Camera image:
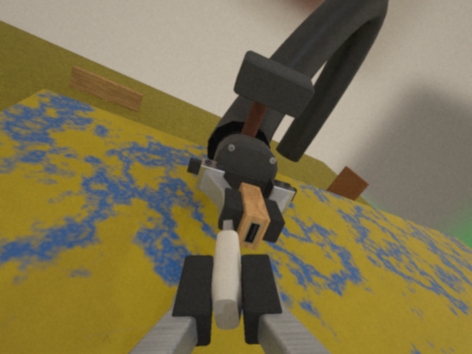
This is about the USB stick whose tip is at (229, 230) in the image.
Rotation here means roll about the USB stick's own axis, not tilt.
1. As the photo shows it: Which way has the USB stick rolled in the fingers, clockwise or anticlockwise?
anticlockwise
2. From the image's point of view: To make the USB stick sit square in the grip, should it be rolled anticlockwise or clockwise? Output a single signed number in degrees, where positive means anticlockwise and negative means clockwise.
-6
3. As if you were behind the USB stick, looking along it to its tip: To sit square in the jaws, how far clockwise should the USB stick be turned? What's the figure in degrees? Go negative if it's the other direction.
+6
